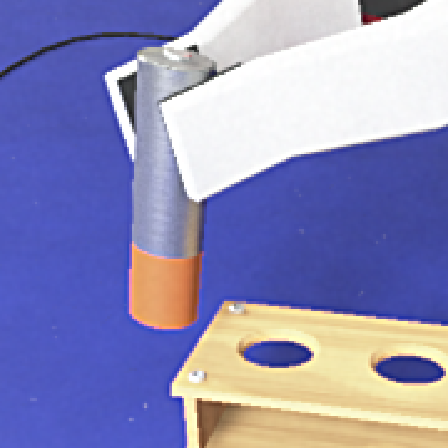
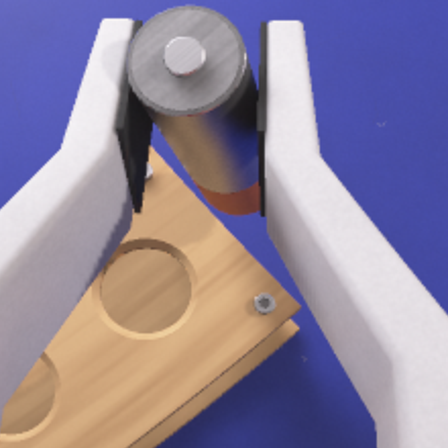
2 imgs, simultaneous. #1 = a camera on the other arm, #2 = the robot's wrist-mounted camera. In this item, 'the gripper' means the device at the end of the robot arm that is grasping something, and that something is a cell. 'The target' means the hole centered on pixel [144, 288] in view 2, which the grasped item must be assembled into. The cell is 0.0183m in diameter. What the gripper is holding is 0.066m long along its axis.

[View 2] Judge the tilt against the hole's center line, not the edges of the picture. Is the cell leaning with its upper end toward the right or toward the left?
Its upper end is leaning toward the left.
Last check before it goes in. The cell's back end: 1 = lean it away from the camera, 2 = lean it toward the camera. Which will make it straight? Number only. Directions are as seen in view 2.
1
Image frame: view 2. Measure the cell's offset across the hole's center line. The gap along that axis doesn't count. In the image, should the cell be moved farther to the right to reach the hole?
No
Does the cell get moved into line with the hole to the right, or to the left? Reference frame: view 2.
left
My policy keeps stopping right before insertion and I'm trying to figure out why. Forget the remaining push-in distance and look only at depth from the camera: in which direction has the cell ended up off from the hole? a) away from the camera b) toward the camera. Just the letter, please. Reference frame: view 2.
a
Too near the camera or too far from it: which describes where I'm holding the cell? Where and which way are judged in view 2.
Too far from it.
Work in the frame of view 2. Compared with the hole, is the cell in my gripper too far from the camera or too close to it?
It's too far from the camera.
